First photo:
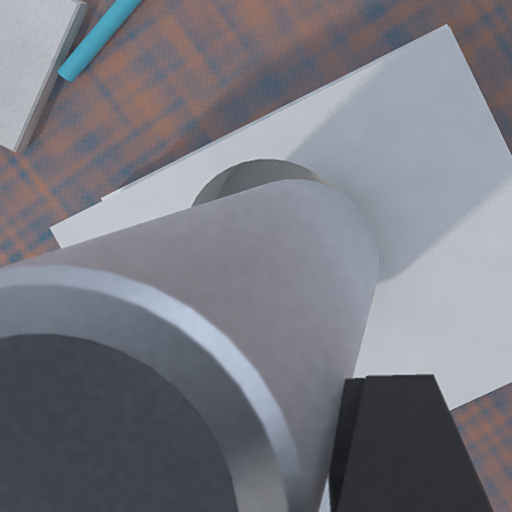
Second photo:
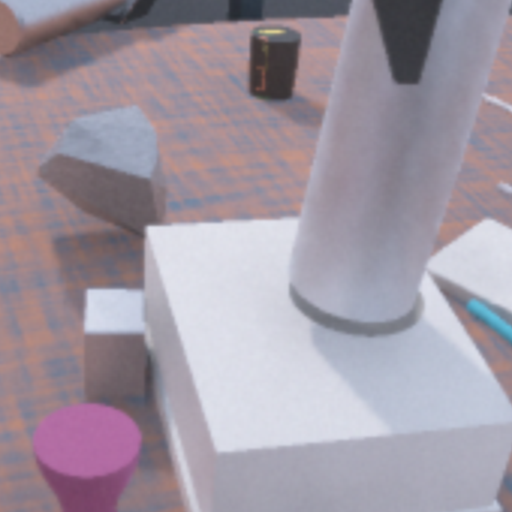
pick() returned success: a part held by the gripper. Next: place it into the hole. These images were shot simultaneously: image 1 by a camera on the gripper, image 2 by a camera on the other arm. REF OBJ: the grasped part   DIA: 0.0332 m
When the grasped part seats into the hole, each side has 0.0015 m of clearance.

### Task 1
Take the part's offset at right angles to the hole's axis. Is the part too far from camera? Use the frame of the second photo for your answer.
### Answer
No
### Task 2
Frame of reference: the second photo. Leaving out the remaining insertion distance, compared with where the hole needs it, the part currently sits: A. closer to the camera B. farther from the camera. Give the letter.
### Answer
A
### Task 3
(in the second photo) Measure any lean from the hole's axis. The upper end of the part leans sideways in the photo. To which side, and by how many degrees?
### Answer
Right, 5.7°
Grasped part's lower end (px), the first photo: (295, 263)
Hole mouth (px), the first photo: (269, 244)
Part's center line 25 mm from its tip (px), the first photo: (267, 292)
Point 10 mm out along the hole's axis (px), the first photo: (258, 257)
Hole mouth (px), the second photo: (357, 295)
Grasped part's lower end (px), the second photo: (352, 281)
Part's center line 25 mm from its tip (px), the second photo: (376, 197)
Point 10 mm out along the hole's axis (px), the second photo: (362, 263)
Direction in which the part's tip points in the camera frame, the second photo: [-0.15, 0.72, 0.68]
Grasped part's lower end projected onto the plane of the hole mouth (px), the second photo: (347, 308)
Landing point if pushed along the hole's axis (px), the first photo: (301, 251)
